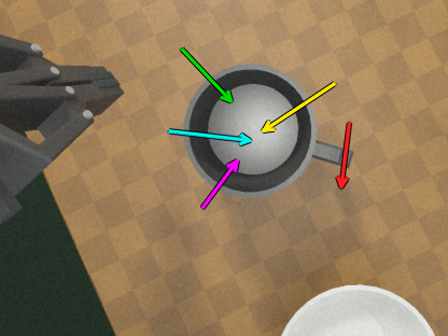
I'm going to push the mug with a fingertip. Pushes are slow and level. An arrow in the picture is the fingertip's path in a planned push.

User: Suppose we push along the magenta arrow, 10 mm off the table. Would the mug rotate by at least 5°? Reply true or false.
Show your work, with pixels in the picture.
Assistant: The push goes from (203, 207) to (236, 161).
In the picture, it goes mostly up.
The center of mass is at (259, 131).
The push's line passes through the center of mass.
Pushing up, through the center of mass, slides it with almost no turn.
Answer: false
